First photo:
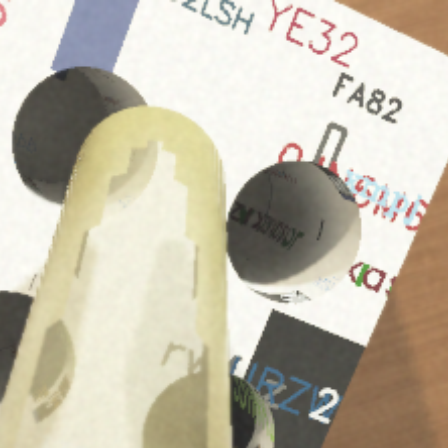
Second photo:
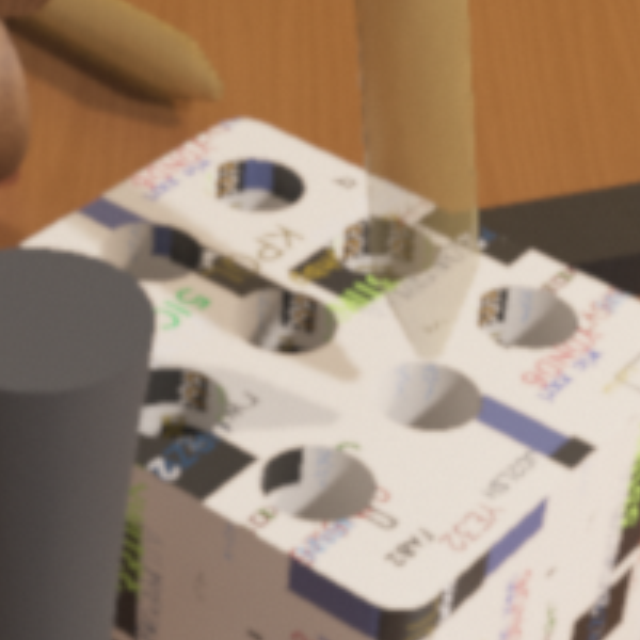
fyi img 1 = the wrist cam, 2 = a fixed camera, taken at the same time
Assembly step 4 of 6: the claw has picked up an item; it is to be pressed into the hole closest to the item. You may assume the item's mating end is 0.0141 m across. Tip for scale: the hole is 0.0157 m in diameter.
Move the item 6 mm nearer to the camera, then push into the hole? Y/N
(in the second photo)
No. That move goes the wrong way. Swing the item's rear end 9° to the right and 12° nearer to the camera, pivoting on its tip. Shift the item 6 mm further from the camera. Then guide it straight in.
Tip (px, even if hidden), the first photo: (154,147)
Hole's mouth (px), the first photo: (85,144)
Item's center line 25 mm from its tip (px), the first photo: (143,224)
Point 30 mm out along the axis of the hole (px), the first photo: (121,167)
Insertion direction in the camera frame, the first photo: [-0.19, -0.35, 0.92]
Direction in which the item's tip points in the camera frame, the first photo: [0.00, -0.52, 0.85]
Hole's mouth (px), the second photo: (426,395)
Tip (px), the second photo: (429,354)
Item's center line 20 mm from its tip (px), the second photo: (422,215)
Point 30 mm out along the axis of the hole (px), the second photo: (450,217)
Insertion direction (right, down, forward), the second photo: [-0.06, 0.83, 0.55]
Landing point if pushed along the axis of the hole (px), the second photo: (420,421)
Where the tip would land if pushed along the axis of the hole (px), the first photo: (138,140)

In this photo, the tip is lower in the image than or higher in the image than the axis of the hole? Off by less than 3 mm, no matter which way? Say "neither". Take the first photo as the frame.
neither

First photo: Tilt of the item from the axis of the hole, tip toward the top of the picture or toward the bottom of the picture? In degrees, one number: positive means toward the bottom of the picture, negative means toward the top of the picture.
-11

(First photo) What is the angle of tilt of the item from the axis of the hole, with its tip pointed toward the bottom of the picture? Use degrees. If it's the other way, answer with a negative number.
-11
